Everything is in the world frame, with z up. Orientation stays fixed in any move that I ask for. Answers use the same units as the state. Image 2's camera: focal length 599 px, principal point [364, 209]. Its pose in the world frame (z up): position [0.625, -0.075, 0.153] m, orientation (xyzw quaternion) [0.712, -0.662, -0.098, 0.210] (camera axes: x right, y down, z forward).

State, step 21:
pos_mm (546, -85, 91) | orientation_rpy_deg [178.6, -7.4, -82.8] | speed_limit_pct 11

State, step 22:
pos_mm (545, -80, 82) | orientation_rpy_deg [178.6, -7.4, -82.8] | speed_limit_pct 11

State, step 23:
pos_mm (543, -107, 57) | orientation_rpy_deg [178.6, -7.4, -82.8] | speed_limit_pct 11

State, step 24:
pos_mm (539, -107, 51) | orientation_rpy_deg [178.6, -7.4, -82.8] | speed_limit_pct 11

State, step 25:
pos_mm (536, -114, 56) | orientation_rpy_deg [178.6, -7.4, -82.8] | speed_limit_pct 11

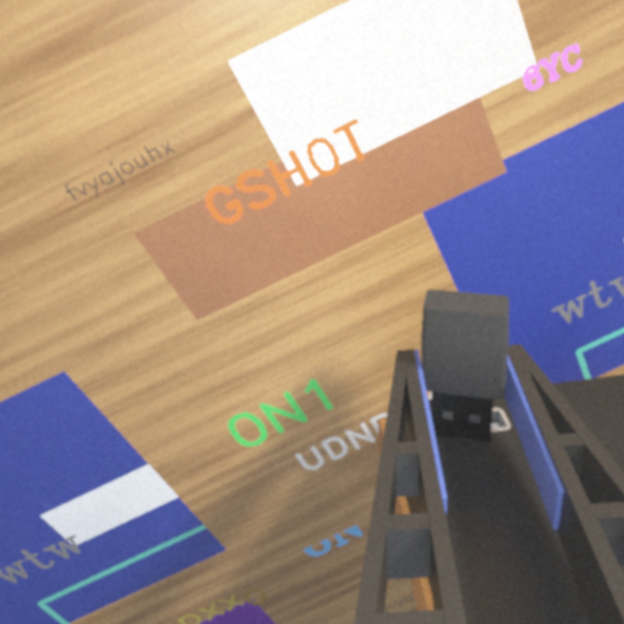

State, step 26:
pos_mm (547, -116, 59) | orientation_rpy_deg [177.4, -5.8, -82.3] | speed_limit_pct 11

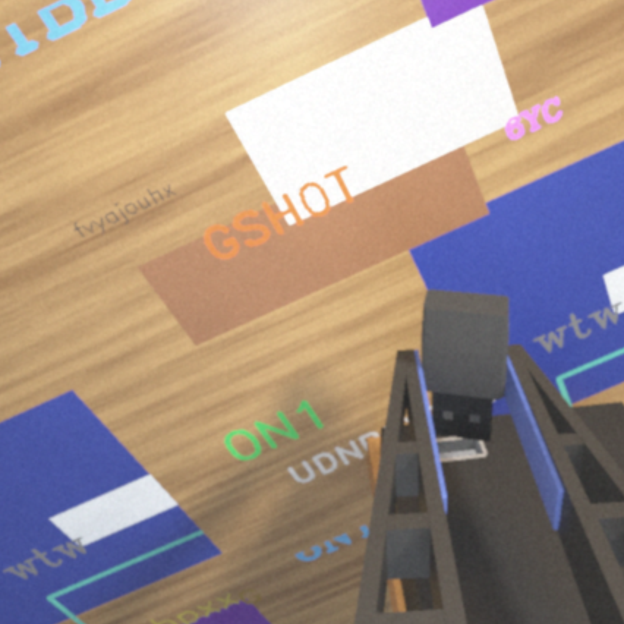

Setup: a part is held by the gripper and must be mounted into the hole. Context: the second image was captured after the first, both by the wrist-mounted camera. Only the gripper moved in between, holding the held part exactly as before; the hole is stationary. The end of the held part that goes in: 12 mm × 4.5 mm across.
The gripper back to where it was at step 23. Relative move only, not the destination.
(-4, 9, -2)
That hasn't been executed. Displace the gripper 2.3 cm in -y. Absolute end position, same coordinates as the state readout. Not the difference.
(547, -139, 59)
